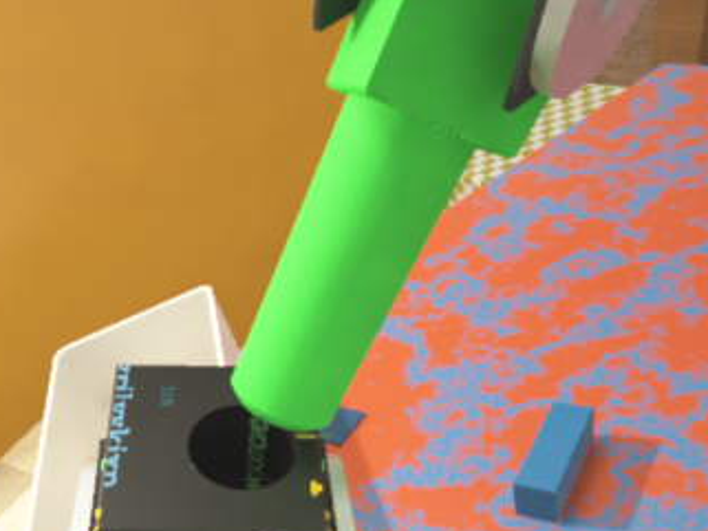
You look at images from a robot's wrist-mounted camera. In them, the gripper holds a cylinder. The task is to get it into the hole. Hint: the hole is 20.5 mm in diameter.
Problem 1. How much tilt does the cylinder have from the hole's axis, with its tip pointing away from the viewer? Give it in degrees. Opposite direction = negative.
-23

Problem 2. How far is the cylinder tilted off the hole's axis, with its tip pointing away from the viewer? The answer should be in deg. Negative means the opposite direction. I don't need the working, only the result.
-23

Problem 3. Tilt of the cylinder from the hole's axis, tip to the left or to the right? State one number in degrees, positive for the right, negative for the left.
-17

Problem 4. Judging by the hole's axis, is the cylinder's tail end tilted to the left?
No

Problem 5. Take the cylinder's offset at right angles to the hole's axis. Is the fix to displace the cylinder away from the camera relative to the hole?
No

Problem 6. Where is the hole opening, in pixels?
(242, 445)

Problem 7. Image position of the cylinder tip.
(277, 407)

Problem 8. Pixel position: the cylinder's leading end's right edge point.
(316, 422)

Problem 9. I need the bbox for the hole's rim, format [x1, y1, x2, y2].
[187, 404, 298, 489]

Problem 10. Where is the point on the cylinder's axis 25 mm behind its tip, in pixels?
(338, 277)

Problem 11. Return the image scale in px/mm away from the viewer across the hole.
4.2

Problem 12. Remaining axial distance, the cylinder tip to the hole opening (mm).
3.9 mm

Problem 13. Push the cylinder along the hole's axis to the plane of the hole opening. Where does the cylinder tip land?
(275, 421)
